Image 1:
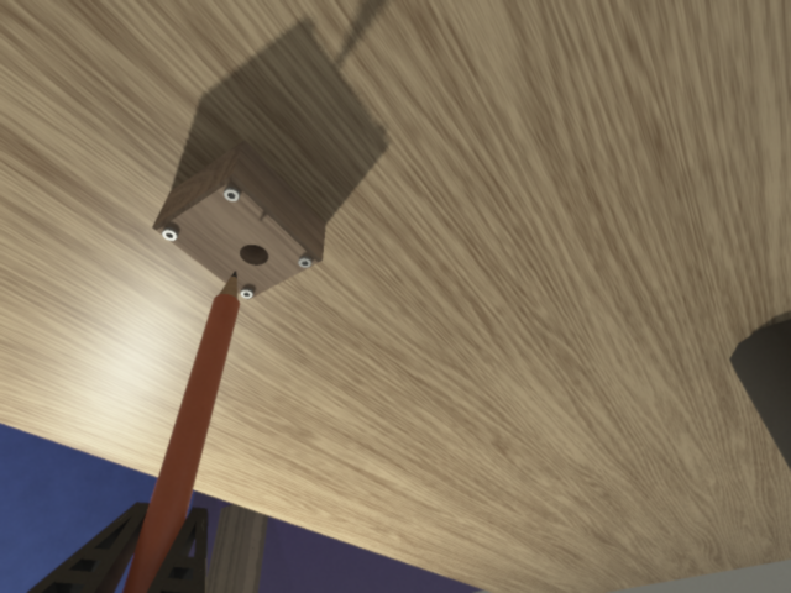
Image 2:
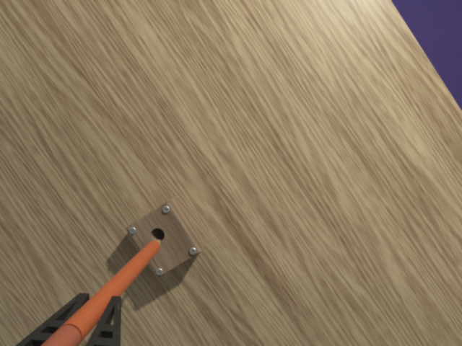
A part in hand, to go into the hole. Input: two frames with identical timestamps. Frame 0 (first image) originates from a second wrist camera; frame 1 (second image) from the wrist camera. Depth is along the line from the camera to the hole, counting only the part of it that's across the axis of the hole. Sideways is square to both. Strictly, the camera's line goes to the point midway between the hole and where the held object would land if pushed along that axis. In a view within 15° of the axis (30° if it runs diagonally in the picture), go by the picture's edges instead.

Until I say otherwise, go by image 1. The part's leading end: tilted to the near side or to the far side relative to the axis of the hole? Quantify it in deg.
far side, 0.1°
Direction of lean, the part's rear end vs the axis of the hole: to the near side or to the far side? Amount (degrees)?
near side, 0.1°
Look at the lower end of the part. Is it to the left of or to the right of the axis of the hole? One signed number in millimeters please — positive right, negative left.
-6
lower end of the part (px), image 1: (235,271)
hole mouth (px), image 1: (254,255)
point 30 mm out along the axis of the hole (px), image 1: (242,305)
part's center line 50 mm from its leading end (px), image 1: (207,369)
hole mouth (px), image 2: (157,235)
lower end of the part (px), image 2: (160,239)
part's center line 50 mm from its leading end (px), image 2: (137,263)
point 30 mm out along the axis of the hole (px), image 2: (145,246)
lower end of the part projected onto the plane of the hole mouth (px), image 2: (164,235)
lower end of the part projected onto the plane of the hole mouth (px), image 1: (240,254)
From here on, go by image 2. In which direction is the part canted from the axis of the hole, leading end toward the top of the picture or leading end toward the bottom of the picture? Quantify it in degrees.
up, 0.2°
